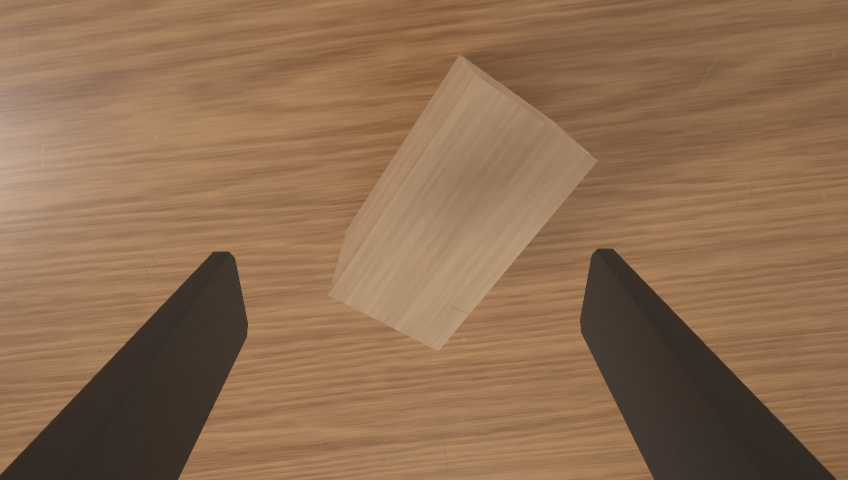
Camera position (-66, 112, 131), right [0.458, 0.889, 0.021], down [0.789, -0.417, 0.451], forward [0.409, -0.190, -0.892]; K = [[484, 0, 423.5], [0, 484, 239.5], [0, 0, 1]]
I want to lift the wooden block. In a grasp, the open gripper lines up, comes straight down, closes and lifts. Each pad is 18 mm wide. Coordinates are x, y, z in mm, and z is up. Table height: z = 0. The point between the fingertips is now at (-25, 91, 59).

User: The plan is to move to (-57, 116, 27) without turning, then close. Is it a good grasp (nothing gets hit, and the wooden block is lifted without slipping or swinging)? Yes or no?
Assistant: No

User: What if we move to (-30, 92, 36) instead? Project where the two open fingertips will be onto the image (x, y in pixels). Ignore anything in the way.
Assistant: (265, 213) and (546, 211)

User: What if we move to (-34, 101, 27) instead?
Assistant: (299, 165) and (568, 164)

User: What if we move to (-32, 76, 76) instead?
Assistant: (88, 359) and (506, 354)

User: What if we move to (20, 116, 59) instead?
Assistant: (480, 411) and (773, 407)

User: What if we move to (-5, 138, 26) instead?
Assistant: (502, 200) and (754, 199)

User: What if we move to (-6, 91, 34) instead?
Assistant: (325, 293) and (577, 290)
